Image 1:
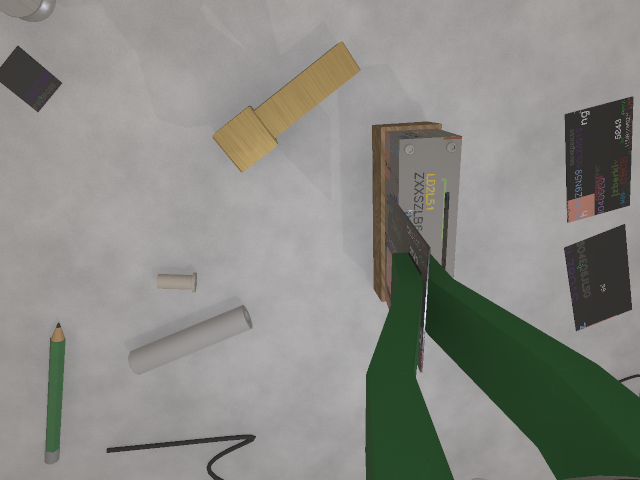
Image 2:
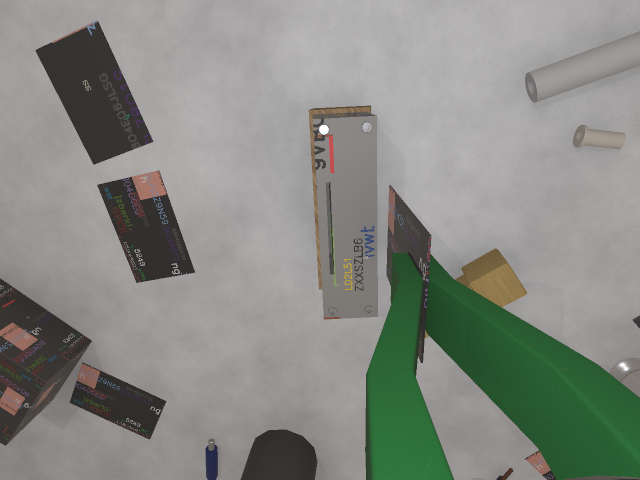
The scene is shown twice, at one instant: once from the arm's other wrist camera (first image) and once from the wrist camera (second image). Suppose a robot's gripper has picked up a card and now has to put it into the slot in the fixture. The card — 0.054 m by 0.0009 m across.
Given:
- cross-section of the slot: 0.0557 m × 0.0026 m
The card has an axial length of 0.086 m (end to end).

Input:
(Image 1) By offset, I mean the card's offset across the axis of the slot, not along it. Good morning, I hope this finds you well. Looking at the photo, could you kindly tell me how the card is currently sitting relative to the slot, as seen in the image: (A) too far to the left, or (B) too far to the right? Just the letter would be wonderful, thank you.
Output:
A
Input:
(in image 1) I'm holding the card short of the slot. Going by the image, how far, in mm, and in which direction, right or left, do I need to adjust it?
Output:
33.3 mm, right
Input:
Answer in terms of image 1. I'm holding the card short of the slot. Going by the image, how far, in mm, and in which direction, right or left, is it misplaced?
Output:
33.3 mm, left
